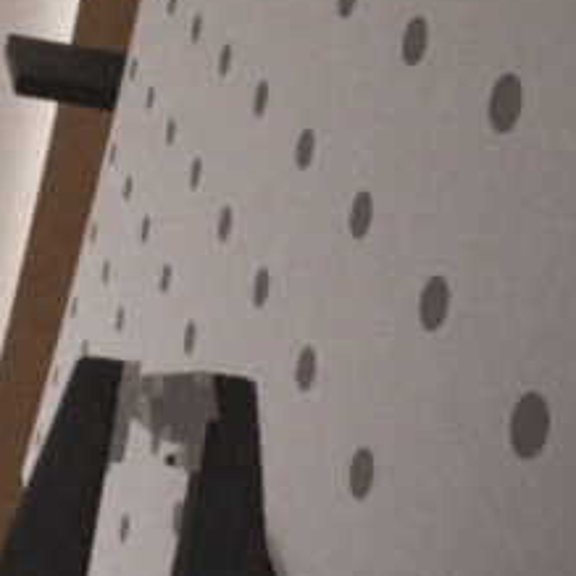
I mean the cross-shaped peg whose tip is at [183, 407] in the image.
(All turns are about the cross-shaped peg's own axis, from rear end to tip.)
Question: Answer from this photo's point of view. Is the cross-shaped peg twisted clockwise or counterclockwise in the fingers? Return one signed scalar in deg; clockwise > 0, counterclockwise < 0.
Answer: -16
